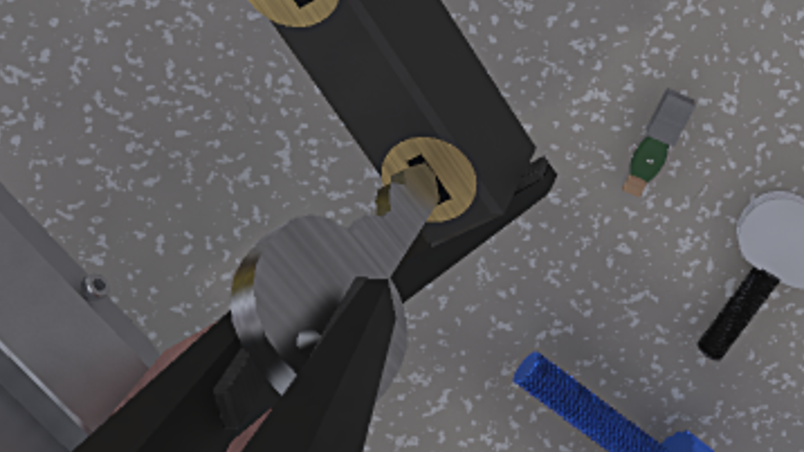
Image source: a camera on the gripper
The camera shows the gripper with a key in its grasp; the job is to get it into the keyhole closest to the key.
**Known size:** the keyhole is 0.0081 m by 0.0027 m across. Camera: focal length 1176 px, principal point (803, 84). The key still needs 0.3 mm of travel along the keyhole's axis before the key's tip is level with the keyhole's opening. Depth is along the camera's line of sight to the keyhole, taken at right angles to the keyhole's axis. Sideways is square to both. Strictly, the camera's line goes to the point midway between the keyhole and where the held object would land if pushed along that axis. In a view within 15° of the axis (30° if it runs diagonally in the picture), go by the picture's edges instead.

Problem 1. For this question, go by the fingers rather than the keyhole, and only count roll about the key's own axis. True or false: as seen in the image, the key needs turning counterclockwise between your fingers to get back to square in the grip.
False

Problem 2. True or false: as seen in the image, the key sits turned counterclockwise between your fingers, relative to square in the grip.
True

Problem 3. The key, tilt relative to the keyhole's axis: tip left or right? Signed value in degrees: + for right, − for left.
1

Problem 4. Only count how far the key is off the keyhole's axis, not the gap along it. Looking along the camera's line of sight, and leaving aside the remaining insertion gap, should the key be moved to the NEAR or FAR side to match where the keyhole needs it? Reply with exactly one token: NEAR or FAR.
FAR

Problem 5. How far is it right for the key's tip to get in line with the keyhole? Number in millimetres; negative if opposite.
1.2

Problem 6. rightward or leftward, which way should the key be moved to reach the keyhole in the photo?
rightward

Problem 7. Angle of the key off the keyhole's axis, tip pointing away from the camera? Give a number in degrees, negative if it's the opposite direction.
-4

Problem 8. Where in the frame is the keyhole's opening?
(429, 179)

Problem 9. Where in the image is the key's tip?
(423, 172)

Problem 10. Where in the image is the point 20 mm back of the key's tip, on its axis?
(370, 249)

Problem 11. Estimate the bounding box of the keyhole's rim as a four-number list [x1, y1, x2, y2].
[405, 153, 452, 205]

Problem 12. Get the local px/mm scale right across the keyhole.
7.1

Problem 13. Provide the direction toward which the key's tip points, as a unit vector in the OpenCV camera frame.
[0.05, -0.43, 0.90]

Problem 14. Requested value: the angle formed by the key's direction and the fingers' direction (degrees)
4

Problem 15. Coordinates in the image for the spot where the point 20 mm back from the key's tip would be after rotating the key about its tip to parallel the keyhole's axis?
(376, 242)

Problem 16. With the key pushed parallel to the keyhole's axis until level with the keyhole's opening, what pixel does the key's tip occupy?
(424, 171)

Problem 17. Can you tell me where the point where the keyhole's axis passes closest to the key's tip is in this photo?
(428, 180)
